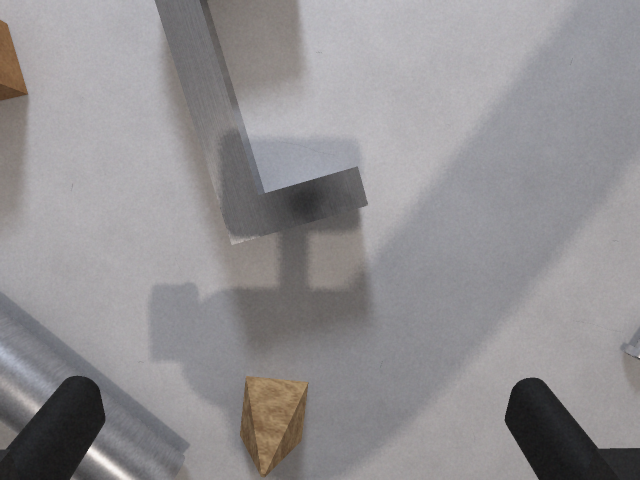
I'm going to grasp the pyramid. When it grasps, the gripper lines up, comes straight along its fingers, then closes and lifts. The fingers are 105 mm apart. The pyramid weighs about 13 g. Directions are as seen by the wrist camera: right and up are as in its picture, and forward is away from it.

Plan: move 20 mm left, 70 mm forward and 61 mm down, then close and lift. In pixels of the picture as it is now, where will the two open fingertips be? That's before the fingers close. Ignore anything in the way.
[148, 474] and [386, 473]

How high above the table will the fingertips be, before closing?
45 mm

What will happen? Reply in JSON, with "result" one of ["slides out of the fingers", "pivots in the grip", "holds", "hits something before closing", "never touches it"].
{"result": "holds"}

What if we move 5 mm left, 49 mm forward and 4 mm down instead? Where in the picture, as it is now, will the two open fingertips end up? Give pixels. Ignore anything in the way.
[162, 358] and [433, 360]

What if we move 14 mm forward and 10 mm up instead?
[132, 346] and [483, 348]

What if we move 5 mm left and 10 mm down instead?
[86, 437] and [486, 437]

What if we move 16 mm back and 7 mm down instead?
[65, 462] and [538, 461]

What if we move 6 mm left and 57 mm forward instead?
[167, 341] and [424, 343]

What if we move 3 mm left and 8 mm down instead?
[94, 431] and [494, 431]
